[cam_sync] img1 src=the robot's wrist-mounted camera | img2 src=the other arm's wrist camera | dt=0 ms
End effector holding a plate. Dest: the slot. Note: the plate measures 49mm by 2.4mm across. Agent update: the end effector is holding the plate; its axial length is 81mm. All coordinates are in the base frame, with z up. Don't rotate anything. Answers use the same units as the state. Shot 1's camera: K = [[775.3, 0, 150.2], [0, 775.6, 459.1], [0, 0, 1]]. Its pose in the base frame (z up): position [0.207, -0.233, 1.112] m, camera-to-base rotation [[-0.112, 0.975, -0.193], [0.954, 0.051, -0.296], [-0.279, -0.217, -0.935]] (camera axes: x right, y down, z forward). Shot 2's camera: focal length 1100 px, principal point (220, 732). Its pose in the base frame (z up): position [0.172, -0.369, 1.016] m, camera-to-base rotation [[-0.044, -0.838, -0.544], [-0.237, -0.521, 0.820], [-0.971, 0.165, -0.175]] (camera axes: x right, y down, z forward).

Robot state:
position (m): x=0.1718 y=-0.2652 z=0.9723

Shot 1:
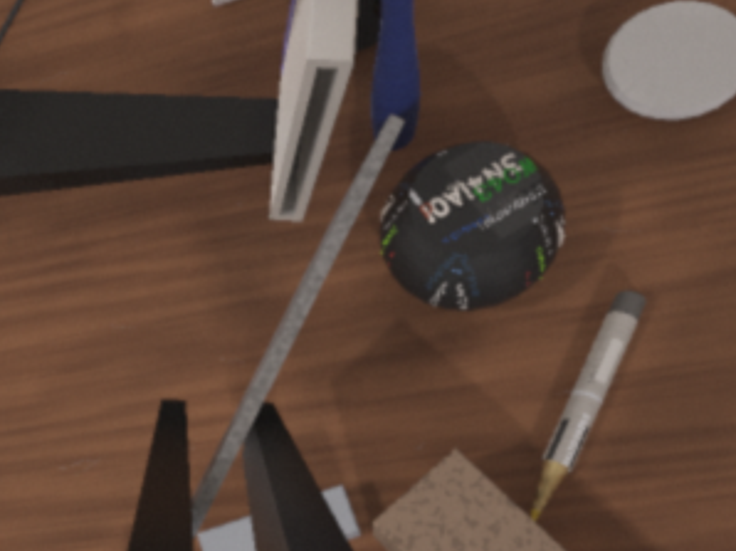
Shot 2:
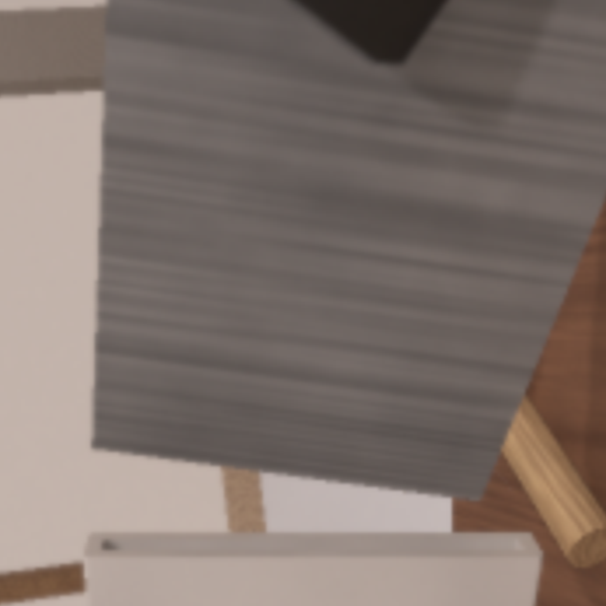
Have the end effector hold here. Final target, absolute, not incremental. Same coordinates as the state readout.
x=0.1718 y=-0.2652 z=0.9723

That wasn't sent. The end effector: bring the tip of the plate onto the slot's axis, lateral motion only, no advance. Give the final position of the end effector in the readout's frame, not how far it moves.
x=0.1718 y=-0.2763 z=0.9726
